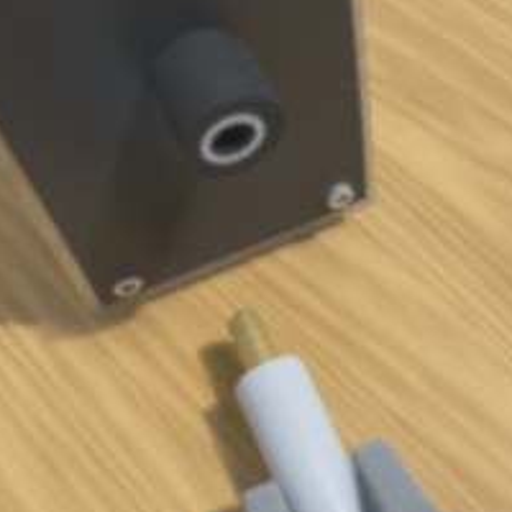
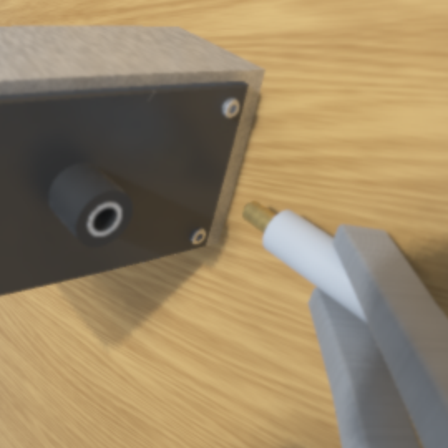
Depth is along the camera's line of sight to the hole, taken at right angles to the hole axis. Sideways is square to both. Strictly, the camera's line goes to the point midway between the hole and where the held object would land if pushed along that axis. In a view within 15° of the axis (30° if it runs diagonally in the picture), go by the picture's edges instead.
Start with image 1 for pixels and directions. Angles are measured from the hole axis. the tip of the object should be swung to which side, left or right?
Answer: right

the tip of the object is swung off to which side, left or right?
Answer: left

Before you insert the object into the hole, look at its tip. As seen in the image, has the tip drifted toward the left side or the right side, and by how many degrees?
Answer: The left side, 2 degrees

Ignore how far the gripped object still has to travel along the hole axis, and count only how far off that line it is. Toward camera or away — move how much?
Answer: 41.9 mm toward the camera.
